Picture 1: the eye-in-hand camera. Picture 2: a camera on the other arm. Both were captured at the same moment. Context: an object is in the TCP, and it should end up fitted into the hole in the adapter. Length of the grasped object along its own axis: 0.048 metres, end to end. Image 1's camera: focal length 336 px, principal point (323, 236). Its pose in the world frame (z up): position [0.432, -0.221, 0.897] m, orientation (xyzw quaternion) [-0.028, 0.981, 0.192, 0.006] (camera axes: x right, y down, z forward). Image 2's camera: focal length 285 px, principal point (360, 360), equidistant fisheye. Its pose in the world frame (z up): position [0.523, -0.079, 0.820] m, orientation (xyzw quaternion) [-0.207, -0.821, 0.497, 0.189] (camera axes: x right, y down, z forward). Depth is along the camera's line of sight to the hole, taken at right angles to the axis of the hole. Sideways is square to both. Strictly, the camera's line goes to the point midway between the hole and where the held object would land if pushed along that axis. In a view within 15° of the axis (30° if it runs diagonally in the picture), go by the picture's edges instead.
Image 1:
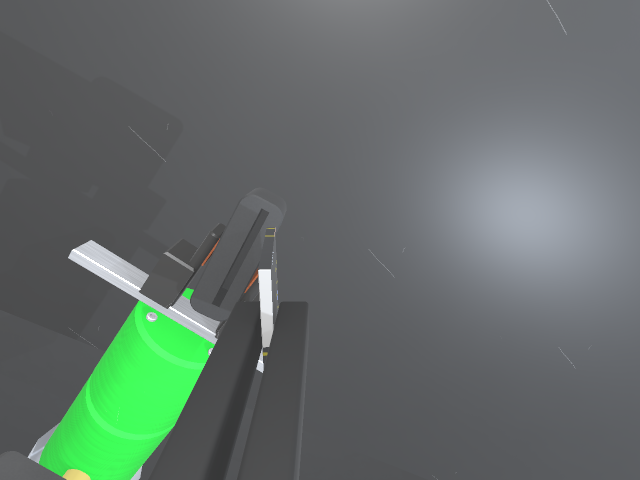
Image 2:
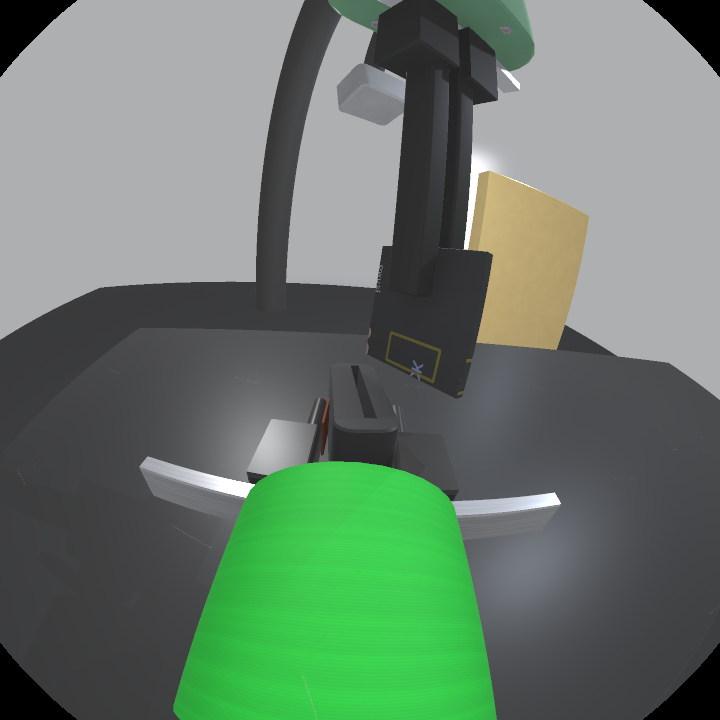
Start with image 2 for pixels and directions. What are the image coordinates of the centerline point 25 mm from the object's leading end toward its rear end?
(420, 308)
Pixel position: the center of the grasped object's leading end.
(407, 372)
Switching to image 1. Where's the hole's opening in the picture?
(239, 259)
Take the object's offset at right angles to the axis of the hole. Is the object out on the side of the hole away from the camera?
Yes
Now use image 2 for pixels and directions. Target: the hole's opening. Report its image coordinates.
(361, 386)
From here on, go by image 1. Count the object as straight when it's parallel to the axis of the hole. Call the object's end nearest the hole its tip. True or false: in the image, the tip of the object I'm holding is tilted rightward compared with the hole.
False
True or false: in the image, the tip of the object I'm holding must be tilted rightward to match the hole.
True
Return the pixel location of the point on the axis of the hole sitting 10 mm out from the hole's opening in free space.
(234, 266)
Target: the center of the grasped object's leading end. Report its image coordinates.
(273, 283)
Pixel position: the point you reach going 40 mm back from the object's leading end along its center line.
(269, 334)
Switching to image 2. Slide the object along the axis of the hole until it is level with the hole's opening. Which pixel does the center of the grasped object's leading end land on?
(405, 387)
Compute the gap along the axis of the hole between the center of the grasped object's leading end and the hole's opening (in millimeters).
6.2 mm
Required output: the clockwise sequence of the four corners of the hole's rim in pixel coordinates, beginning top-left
(350, 365), (358, 365), (376, 418), (364, 418)
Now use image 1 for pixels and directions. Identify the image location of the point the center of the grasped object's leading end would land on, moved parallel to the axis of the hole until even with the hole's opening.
(274, 277)
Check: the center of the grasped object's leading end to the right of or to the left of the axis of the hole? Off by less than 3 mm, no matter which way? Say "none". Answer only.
right
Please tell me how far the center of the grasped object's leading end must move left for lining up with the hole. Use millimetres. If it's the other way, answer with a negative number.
+17.4
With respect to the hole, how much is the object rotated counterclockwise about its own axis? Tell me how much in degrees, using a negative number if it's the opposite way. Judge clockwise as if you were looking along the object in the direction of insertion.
+29
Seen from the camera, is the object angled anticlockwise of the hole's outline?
Yes
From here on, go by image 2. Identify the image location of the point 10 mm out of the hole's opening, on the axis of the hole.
(363, 361)
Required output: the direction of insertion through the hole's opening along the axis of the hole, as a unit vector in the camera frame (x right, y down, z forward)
[-0.08, 0.95, 0.29]
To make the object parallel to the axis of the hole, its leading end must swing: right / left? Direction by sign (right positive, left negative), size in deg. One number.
+4
